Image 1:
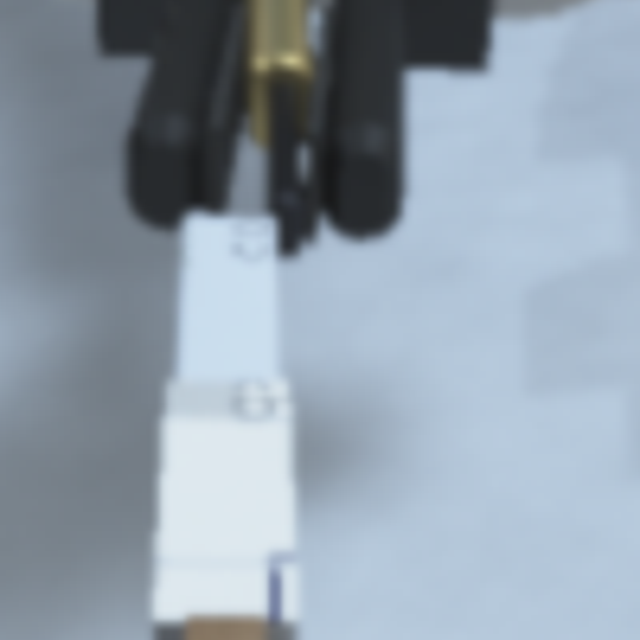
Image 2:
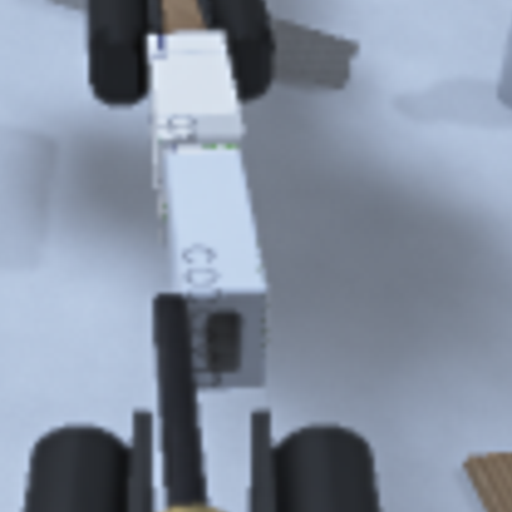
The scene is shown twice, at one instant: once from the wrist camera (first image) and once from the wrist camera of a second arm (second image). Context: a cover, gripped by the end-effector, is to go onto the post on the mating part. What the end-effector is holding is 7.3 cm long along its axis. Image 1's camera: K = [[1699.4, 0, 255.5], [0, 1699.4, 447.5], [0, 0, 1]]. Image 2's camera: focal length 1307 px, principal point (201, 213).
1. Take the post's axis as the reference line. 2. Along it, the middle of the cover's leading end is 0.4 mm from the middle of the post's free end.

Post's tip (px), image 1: (285, 231)
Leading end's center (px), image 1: (228, 270)
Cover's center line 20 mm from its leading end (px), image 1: (227, 414)
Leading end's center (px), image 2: (224, 342)
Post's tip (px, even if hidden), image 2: (169, 316)
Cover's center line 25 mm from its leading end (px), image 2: (201, 189)
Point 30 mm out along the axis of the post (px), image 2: (153, 127)
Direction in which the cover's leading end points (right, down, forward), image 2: [0.08, 0.54, -0.84]
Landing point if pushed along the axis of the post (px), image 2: (225, 346)
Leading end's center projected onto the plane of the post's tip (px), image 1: (228, 268)

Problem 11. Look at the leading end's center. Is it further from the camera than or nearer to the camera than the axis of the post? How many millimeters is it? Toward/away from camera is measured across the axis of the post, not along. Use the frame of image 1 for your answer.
3.4 mm further

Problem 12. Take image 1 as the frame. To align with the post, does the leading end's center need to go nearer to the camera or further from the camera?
Nearer

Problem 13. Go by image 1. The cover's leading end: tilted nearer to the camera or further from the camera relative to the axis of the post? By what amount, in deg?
3° nearer

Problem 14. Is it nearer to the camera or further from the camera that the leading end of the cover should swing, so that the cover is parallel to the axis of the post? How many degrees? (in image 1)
3° further

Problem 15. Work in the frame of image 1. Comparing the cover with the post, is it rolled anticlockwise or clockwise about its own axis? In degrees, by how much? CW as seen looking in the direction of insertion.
0°
